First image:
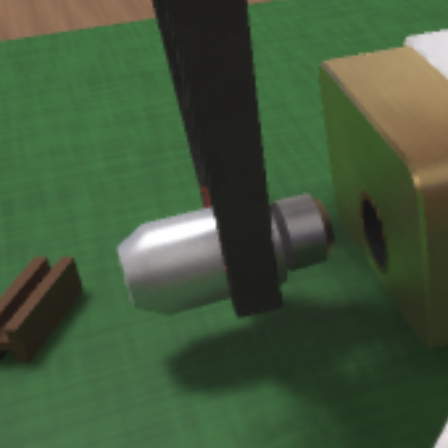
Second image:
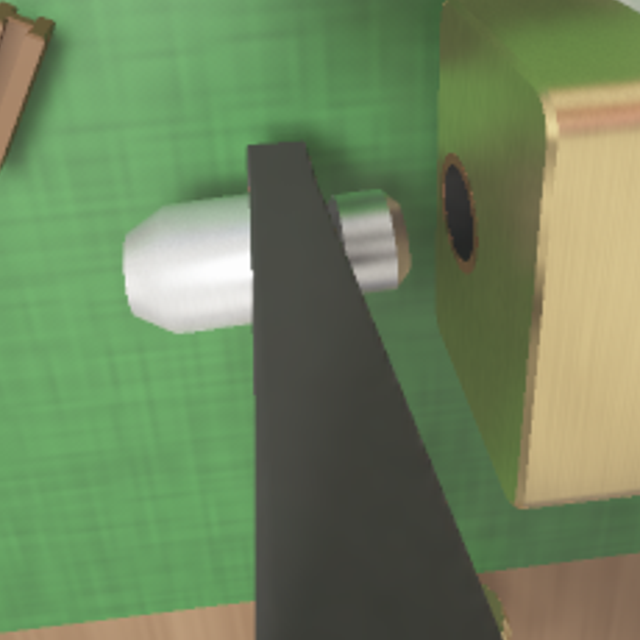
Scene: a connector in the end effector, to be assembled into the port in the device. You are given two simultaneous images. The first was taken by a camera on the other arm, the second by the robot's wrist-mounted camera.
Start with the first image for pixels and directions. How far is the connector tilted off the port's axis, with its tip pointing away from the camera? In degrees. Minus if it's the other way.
2

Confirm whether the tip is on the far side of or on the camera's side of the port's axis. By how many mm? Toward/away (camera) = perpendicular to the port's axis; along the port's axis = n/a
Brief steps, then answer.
The first image: tip at [326, 225], port at [373, 232]
The second image: tip at [401, 236], port at [458, 212]
Let g be the gap along the axis, d the offset away from the first image's camera, and s the offset downward in the first image
s ≈ -4.8 mm
In the first image it looks 11.2 mm out along the axis: 0.97 g + 0.23 d = 11.2
In the second image it looks 3.2 mm across the axis (down is positive): -1.0 d - 0.06 s = 3.2
Solving: g = 12.2 mm, d = -2.9 mm
Answer: camera's side, 2.9 mm

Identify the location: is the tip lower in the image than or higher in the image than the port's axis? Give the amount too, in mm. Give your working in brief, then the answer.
Tip at [326, 225], port at [373, 232]
Gap along the axis ≈ 12.2 mm
Pushed straight in, it lands at [371, 214]
Its miss has a component of 18.4 px up in the image
Scale that way ≈ 3.81 px/mm
Offset = 18.4 / 3.81 = 4.8 mm
Answer: higher, 4.8 mm
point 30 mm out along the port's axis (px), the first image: [260, 261]
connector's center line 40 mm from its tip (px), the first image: [165, 267]
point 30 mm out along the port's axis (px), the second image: [301, 229]
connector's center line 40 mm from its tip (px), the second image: [183, 266]
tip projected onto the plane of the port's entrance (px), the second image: [467, 229]

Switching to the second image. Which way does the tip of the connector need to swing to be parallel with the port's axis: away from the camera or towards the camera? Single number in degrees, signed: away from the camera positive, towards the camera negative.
1
